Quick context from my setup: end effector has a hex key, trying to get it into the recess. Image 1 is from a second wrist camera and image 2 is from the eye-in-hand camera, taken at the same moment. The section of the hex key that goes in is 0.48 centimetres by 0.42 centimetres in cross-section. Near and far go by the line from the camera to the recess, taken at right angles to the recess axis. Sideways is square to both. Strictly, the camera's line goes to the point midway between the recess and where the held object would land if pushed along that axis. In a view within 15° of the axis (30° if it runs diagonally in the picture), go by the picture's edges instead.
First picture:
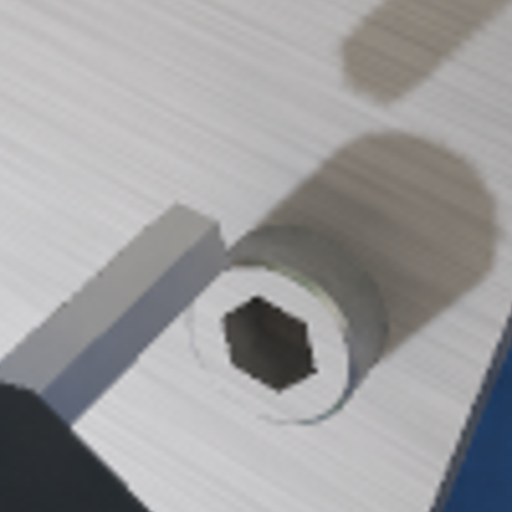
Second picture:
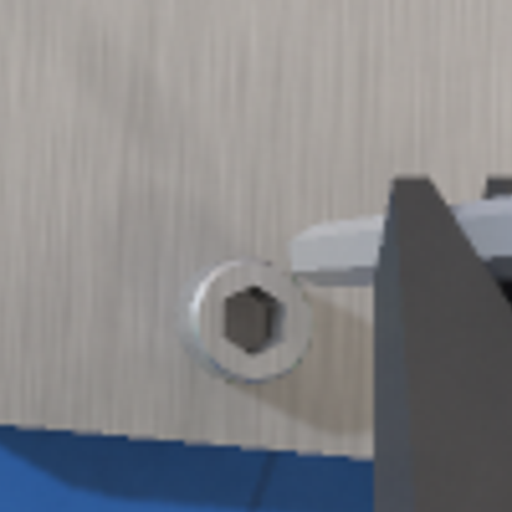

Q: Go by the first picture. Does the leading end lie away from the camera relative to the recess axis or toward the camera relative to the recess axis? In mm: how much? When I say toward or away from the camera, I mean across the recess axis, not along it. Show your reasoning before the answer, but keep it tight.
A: The first picture: leading end at (191,241), recess at (268,344)
The second picture: leading end at (316,256), recess at (254,320)
Let g be the gap along the axis, d the offset away from the first picture's camera, and s the offset to the right in the first picture
s ≈ -6.4 mm
In the first picture it looks -1.5 mm out along the axis: 0.52 g + 0.85 d + 0.04 s = -1.5
In the second picture it looks 4.9 mm out along the axis: 0.25 g - 0.89 d - 0.37 s = 4.9
Solving: g = 1.5 mm, d = -2.4 mm
Answer: toward, 2.4 mm

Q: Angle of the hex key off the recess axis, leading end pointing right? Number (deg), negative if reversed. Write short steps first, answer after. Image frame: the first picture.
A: Leading end at (191,241)
10 mm back along its center line: (122,308)
If it were straight, that would be at (122,308)
The difference has a component of 0.0 px right
At about 20.8 px/mm, that's 0.0 / 20.8 = 0.0 mm
Its back end leans asin(0.0 / 10) = 0° that way
Answer: 0

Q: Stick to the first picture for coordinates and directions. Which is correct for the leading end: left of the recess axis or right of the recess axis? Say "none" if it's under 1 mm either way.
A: left

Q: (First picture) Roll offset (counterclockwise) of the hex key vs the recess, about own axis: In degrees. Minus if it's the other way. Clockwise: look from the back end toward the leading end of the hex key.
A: 5
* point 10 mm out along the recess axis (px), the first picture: (203,418)
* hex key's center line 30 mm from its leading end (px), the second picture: (454,243)
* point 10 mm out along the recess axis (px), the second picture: (289,320)
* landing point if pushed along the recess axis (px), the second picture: (310,256)
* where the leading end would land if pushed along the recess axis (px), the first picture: (201,232)
